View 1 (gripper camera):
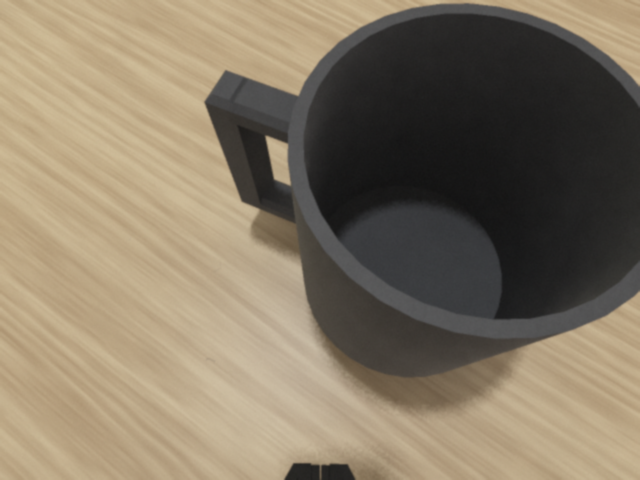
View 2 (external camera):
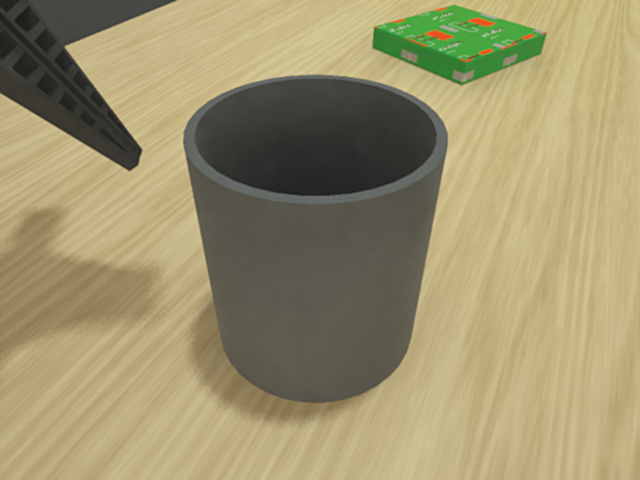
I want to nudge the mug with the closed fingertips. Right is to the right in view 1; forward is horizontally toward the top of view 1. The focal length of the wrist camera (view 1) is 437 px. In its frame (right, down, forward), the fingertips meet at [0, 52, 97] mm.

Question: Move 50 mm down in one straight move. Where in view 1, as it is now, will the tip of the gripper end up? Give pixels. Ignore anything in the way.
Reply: [320, 453]

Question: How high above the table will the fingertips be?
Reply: 16 mm

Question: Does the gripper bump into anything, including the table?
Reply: No

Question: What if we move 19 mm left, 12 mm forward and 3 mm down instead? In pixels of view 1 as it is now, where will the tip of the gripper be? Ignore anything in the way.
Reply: [239, 412]

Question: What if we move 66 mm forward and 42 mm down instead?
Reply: [320, 256]

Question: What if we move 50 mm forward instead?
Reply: [320, 260]

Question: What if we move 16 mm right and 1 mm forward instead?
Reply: [393, 467]

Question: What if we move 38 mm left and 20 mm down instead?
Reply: [179, 462]
